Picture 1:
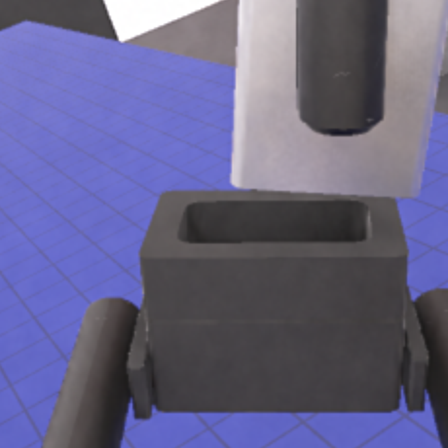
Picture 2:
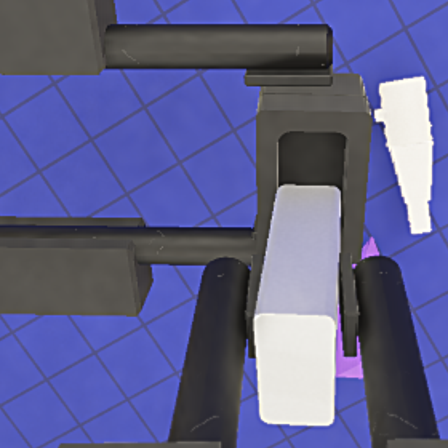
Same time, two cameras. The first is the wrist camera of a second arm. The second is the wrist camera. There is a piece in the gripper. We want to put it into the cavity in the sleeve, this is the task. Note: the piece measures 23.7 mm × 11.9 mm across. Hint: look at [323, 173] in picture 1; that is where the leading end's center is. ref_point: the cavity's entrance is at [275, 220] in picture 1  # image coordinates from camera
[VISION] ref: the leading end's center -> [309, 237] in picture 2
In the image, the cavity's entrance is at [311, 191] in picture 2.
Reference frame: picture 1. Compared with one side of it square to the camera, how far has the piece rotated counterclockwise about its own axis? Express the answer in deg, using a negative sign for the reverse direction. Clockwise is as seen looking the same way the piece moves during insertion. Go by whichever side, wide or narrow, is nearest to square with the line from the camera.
6
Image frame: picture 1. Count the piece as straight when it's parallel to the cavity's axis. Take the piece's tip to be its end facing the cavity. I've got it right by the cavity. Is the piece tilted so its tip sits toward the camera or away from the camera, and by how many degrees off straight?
Tip away from the camera, 4°
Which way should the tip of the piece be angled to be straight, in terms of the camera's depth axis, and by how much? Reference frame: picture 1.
Toward the camera, 4°
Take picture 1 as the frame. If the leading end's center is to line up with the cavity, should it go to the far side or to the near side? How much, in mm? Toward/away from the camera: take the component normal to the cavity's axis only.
0 mm
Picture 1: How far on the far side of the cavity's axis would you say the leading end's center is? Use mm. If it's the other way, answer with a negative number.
0
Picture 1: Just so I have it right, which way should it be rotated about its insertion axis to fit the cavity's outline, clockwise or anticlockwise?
Clockwise
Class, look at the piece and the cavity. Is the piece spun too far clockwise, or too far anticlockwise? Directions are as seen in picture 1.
anticlockwise
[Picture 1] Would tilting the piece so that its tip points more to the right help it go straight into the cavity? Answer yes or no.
yes
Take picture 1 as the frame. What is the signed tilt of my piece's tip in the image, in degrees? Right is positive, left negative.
-5°
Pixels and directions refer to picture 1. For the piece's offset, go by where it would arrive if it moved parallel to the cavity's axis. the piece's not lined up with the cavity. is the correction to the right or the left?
to the left
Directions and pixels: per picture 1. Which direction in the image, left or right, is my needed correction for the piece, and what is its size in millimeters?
Left, 6 mm
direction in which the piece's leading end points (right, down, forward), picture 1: [-0.07, 0.86, 0.51]
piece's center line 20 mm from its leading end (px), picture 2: [302, 306]
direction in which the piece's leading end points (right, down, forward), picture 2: [0.07, -0.57, 0.82]
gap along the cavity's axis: 7 mm
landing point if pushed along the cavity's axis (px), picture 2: [308, 220]
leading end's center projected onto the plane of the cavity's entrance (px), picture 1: [323, 221]
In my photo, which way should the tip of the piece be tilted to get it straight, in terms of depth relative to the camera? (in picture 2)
Away from the camera
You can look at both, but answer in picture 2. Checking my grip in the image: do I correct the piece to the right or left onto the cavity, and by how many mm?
Right, 1 mm
